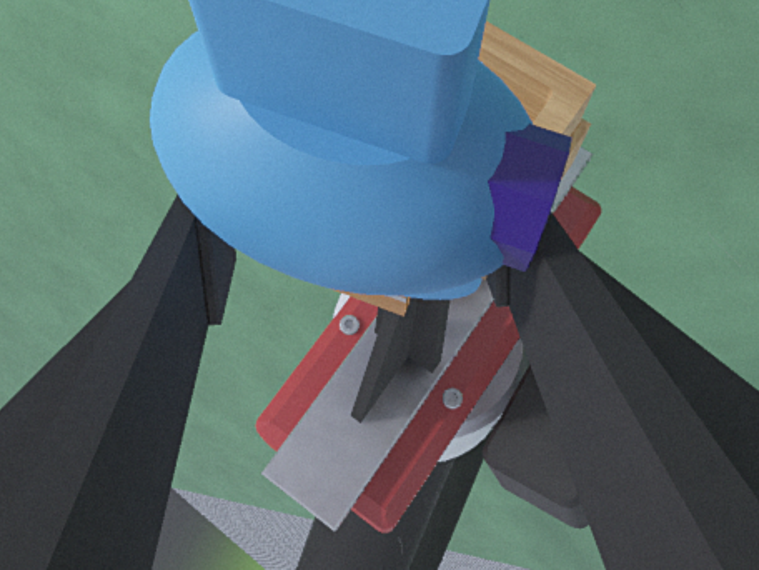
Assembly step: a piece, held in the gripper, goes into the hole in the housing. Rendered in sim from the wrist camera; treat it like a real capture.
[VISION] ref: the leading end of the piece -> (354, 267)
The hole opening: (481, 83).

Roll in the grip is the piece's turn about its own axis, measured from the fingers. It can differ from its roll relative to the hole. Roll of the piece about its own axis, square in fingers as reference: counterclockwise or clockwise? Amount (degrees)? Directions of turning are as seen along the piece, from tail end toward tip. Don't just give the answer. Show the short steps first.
Across its tip, its midline runs from (298, 247) to (411, 288)
Square in the fingers, that would run from (293, 271) to (414, 263)
So it's rolled about 25° clockwise
Answer: clockwise, 25°
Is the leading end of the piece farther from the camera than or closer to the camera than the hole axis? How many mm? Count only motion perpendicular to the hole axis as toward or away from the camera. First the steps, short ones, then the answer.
Tip at (354, 267), hole at (481, 83)
Gap along the axis ≈ 2.9 mm
Pushed straight in, it lands at (354, 274)
Its miss has a component of 204.3 px closer to the camera
Scale that way ≈ 6.73 px/mm
Offset = 204.3 / 6.73 = 30.4 mm
Answer: closer, 30.4 mm
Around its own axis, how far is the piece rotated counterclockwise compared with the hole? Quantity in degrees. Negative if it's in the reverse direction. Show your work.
Across its tip, its midline runs from (298, 247) to (411, 288)
Matched to the hole, that would run from (306, 234) to (403, 301)
So it's rolled about 15° counterclockwise
Answer: 15
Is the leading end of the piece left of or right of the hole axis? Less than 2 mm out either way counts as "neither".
left
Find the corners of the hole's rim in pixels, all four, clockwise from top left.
(447, 27), (555, 90), (518, 142), (408, 75)
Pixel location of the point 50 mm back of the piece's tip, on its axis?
(340, 57)
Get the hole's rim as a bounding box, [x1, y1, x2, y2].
[408, 27, 555, 142]
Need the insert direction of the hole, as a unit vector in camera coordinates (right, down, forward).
[0.01, 0.41, 0.91]
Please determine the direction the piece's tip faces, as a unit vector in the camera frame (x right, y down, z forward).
[0.01, 0.41, 0.91]
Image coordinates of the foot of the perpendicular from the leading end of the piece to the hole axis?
(484, 72)
